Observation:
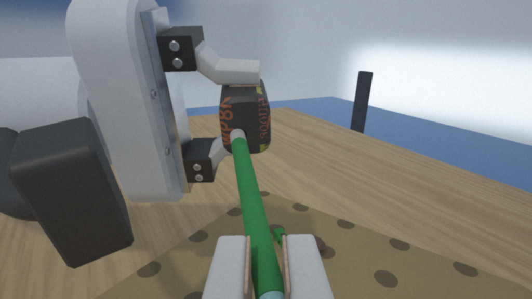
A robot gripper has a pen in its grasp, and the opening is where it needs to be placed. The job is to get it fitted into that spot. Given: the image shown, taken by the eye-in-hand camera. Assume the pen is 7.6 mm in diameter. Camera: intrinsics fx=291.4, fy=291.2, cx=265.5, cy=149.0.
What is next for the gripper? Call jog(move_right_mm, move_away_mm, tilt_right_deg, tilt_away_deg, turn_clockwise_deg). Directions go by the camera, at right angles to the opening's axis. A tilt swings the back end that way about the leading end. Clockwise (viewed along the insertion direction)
jog(0.9, 0.7, -5, 3, 0)
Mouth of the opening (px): (239, 135)
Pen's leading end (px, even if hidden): (237, 134)
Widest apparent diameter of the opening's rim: 16 px
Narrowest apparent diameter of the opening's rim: 14 px
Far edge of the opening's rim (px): (239, 142)
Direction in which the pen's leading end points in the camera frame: [-0.17, -0.47, 0.87]
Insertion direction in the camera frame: [-0.09, -0.52, 0.85]
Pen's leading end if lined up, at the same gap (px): (239, 136)
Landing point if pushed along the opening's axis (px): (237, 134)
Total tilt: 6 deg
